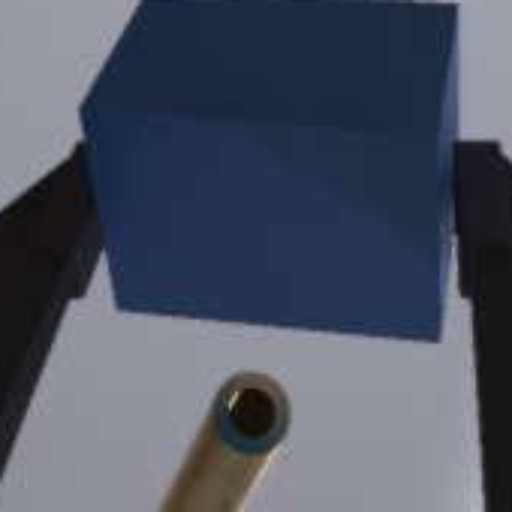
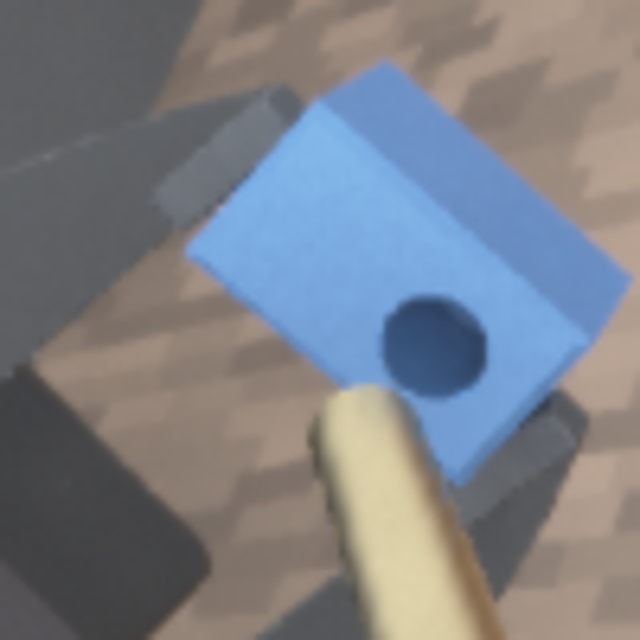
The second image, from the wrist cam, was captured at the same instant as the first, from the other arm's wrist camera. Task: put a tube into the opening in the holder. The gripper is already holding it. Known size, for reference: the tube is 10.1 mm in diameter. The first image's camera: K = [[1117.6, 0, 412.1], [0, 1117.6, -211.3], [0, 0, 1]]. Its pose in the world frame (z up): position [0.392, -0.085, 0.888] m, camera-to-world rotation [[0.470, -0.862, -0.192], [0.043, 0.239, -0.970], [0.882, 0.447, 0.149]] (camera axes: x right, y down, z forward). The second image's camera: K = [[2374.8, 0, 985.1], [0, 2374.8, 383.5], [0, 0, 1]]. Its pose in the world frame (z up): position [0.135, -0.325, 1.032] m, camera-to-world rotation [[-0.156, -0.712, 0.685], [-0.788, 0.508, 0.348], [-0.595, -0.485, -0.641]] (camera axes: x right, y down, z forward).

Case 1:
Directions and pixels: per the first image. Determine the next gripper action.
Tilt the tube's back end 17 deg to the right and 16 deg nearer to the camera, pivoting on its tip. Shift the tube 1.0 mm to the right and 1.1 mm further from the camera. Then guide it straight in.
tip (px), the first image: (252, 412)
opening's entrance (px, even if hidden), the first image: (242, 257)
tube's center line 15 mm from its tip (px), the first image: (224, 461)
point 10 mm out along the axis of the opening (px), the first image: (249, 316)
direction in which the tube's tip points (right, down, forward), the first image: [0.33, -0.76, -0.56]
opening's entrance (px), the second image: (433, 349)
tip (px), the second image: (366, 436)
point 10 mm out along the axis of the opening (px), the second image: (410, 375)
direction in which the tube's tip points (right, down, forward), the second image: [-0.36, -0.39, 0.84]
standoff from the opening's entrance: 25.7 mm
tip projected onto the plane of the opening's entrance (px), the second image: (429, 362)
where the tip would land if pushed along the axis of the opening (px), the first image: (234, 266)
